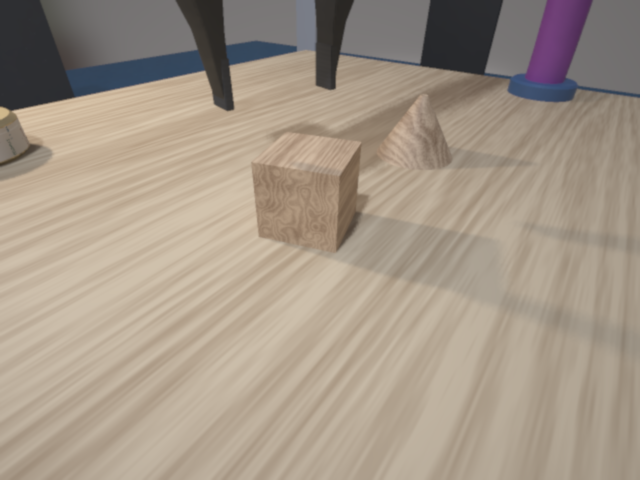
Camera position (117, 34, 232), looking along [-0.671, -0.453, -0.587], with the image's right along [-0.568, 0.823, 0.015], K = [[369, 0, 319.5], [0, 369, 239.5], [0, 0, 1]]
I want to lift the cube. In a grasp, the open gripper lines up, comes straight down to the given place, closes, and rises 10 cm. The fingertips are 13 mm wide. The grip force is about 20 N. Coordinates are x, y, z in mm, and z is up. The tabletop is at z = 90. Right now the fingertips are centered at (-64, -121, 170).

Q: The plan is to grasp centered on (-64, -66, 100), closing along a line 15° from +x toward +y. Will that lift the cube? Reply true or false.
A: true
